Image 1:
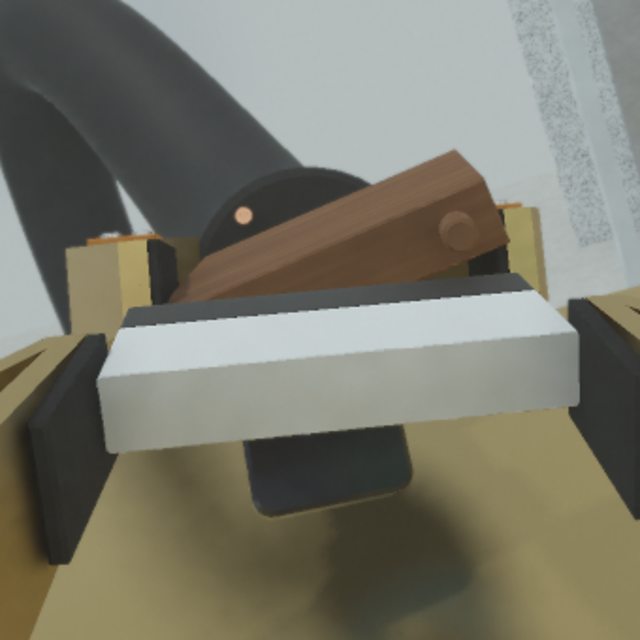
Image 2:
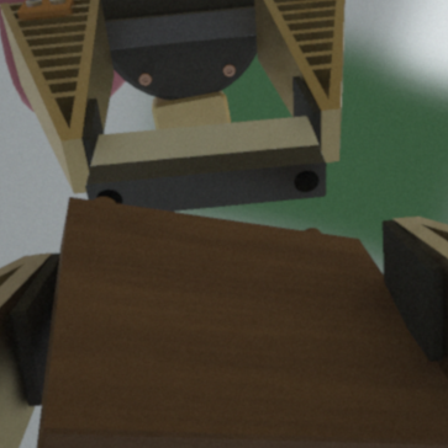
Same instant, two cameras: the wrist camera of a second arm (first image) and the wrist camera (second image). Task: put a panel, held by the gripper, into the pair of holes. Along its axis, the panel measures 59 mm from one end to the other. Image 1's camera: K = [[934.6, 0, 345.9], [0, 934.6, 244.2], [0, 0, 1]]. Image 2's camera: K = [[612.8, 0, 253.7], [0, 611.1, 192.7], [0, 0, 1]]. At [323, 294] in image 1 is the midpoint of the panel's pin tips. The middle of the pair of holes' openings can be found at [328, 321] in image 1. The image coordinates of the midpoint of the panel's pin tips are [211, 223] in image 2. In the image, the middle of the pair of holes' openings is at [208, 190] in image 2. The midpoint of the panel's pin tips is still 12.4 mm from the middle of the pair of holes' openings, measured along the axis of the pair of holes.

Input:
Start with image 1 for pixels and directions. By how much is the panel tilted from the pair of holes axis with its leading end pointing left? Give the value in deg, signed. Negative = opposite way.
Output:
6
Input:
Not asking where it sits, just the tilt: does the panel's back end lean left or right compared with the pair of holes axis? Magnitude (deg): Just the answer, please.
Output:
Right, 6°
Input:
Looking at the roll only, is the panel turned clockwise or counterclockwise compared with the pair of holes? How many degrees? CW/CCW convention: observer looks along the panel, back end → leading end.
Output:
Clockwise, 20°
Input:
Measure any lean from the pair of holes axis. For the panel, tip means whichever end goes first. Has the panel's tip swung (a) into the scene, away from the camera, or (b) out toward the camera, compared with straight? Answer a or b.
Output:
b
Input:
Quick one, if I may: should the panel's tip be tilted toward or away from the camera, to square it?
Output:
Away
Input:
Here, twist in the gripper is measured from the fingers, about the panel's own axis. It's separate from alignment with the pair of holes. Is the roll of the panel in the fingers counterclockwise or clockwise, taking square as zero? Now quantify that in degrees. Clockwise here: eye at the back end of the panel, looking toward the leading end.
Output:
Clockwise, 20°
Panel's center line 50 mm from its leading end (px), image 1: [337, 234]
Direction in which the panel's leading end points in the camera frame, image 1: [-0.03, 0.19, -0.98]
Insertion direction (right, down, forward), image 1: [0.09, 0.24, -0.97]
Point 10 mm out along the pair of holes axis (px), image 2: [210, 216]
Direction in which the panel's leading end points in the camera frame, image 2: [-0.21, -0.46, 0.86]
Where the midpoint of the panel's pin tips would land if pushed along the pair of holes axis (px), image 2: [209, 190]
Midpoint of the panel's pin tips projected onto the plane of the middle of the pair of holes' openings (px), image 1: [330, 321]
